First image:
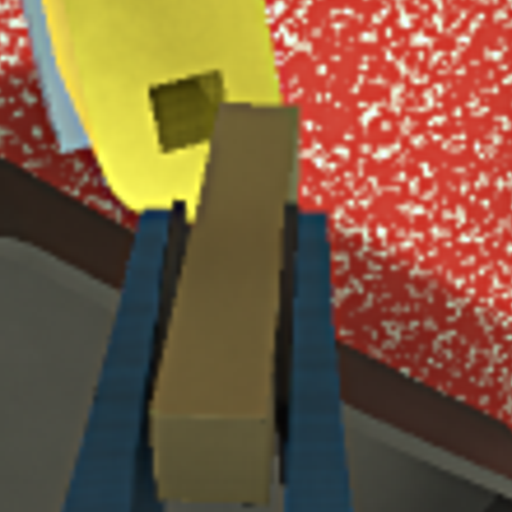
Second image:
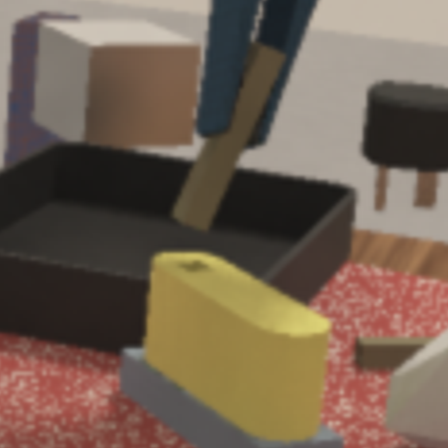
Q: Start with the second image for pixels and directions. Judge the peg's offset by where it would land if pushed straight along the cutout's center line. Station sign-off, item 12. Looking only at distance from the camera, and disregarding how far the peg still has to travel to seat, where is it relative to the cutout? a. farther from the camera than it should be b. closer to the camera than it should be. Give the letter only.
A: b
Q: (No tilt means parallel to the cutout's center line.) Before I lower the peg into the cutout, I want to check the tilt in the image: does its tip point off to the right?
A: No
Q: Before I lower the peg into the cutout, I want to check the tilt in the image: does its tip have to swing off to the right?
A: Yes
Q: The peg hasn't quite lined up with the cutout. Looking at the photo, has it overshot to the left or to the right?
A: It has overshot to the left.
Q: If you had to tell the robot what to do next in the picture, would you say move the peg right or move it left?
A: I'd say move it right.
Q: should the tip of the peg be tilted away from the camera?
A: yes
